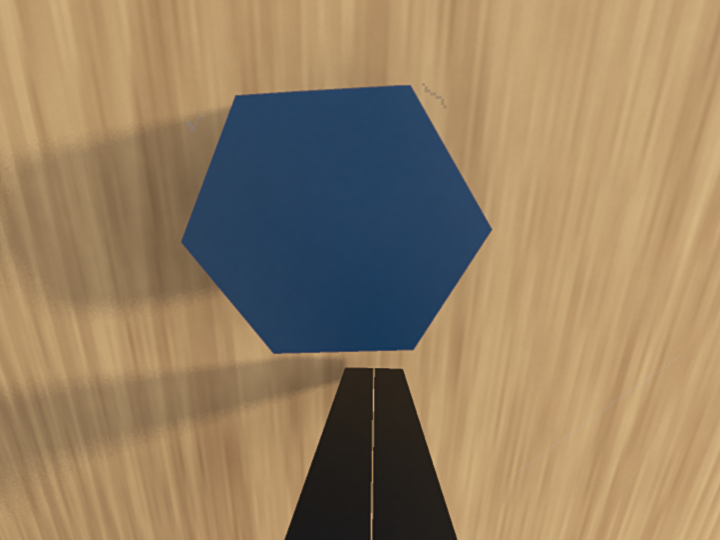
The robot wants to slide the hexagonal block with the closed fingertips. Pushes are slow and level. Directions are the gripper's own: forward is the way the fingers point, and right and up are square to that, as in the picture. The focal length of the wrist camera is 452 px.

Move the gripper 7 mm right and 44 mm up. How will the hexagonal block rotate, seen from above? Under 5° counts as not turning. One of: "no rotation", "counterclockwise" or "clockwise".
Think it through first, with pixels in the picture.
The push goes from [373, 376] to [410, 198].
In the picture, it goes mostly up.
The center of mass is at [344, 199]. Projected to the push's height, it's at [348, 185].
The push's line passes right of the center of mass.
Pushing up, right of the center of mass, turns it counterclockwise.
Answer: counterclockwise

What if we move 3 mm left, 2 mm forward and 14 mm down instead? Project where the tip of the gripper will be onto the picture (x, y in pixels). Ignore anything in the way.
[361, 416]

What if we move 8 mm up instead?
[374, 348]

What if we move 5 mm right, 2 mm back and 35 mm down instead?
[391, 491]
